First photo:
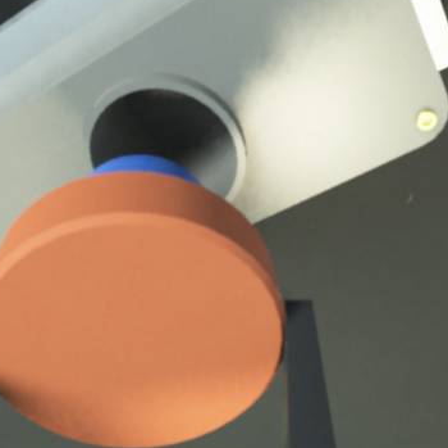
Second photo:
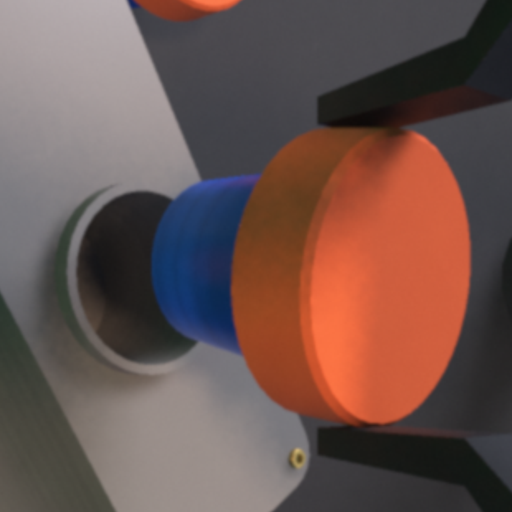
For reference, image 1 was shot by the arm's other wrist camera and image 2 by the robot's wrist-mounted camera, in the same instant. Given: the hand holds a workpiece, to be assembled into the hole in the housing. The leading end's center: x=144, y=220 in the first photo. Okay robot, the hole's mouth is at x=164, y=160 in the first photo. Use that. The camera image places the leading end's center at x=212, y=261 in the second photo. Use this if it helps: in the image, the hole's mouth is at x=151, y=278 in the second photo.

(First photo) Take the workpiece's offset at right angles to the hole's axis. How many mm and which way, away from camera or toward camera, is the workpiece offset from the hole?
2.7 mm away from the camera.

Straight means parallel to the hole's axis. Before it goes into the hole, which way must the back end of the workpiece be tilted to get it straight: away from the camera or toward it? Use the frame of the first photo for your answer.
The back end must be tilted 7° away from the camera.

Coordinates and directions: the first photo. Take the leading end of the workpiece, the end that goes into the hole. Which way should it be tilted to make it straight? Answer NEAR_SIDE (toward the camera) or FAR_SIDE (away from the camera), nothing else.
NEAR_SIDE

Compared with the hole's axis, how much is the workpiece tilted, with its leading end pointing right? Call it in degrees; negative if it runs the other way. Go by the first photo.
-6

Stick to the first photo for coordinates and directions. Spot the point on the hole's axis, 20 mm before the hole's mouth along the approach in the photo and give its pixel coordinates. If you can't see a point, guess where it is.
x=150, y=213

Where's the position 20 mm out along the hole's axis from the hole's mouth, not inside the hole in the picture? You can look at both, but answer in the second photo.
x=227, y=271

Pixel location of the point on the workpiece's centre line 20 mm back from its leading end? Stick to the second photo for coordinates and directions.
x=306, y=272

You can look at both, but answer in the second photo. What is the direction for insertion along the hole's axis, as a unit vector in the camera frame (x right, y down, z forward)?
[-0.77, 0.00, 0.64]

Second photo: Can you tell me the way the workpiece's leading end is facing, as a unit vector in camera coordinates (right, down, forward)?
[-0.81, -0.14, 0.56]

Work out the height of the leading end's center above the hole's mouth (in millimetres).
19.0

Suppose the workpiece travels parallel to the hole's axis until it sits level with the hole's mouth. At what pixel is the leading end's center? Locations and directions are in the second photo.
x=141, y=269

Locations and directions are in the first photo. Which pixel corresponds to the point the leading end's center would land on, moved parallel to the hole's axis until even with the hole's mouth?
x=158, y=169
